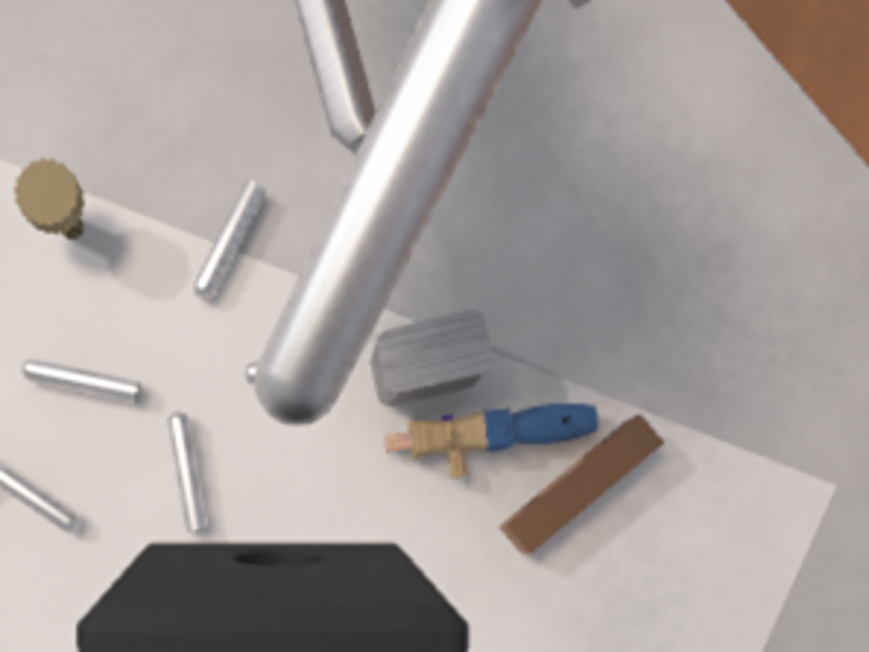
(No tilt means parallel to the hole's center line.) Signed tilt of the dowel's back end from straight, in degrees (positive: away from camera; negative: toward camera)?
-6°
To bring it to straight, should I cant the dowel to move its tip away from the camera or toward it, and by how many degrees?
Tip toward the camera, 6°
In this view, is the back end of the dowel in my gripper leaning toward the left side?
No
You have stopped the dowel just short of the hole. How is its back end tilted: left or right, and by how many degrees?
Right, 27°
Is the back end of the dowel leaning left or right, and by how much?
Right, 27°
